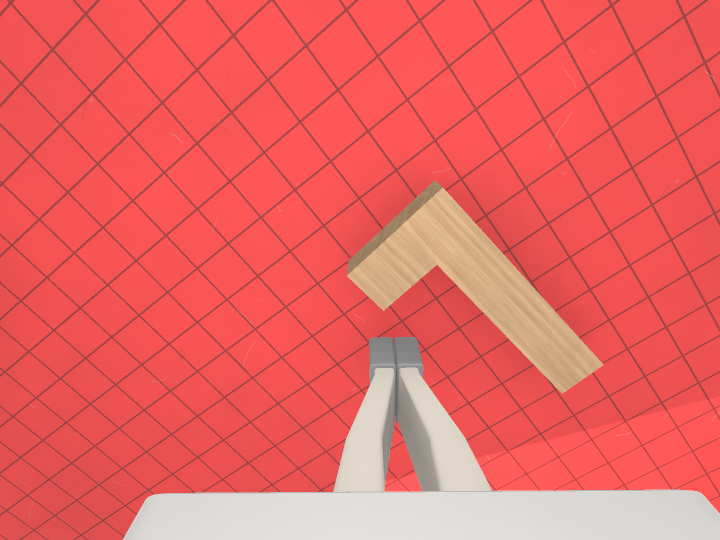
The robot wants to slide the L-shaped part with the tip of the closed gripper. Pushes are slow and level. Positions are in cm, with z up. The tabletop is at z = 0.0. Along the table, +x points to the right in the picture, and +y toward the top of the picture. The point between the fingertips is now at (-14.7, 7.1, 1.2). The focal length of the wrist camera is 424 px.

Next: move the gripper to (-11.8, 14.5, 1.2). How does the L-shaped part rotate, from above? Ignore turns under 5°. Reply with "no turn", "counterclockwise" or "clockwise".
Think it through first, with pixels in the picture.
The push goes from (392, 364) to (479, 189).
In the picture, it goes mostly up.
The center of mass is at (477, 284).
The push's line passes left of the center of mass.
Pushing up, left of the center of mass, turns it clockwise.
Answer: clockwise
